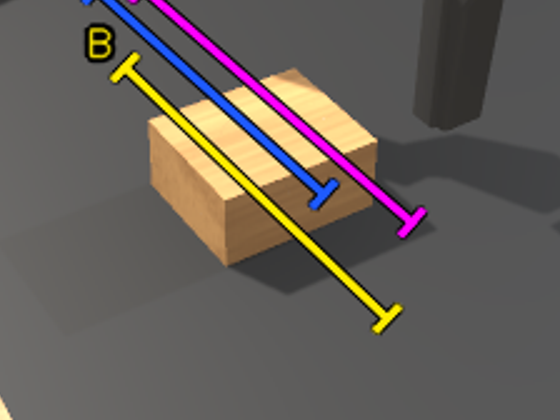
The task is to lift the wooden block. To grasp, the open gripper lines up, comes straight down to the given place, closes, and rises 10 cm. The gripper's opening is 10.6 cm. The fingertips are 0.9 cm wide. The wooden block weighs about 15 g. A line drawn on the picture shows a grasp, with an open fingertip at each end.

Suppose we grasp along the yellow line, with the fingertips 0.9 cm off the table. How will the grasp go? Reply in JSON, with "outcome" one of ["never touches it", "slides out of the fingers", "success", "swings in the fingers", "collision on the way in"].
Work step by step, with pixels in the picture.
Open fingertips: (124, 67) and (387, 318)
Way in: clear.
The fingers overlap it by 1.0 cm from their tips.
Width at the pads: 3.2 cm
Once gripped, the pads press on it head-on.
Weight: about 15 g
Center of mass: (261, 163), 0.7 cm horizontally from the middle of where it's gripped
The pads can hold that.
Answer: {"outcome": "success"}
